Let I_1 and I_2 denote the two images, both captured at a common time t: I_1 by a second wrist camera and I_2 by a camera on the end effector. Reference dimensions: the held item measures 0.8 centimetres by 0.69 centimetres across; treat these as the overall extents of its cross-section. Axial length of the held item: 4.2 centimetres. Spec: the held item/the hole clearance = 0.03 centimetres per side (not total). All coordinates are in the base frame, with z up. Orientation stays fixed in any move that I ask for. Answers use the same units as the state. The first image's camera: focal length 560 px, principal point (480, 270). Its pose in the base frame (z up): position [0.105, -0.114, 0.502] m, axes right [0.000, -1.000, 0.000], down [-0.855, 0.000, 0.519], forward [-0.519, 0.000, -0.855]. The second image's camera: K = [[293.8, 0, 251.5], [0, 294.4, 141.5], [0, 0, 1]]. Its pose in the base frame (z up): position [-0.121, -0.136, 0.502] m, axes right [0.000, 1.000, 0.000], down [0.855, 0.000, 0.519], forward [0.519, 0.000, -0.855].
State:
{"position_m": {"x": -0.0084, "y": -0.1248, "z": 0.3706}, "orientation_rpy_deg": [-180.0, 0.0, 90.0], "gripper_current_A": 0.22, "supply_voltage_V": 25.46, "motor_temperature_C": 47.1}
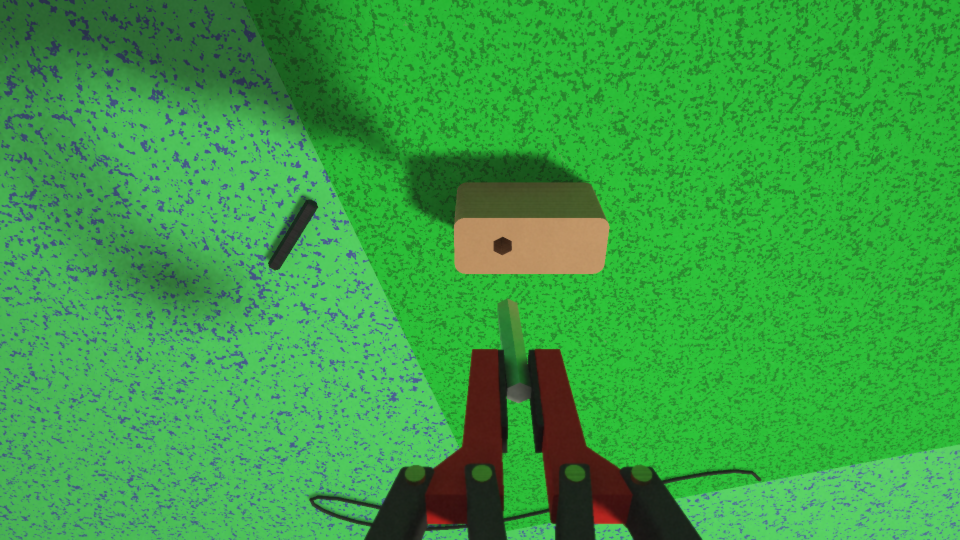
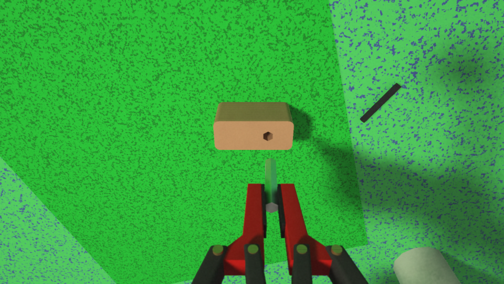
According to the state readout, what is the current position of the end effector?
{"x": -0.0084, "y": -0.1248, "z": 0.3706}
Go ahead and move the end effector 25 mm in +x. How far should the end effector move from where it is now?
{"x": 0.0250, "y": 0.0000, "z": 0.0000}
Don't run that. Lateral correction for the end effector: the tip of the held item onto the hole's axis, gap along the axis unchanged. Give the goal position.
{"x": -0.0056, "y": -0.1245, "z": 0.3706}
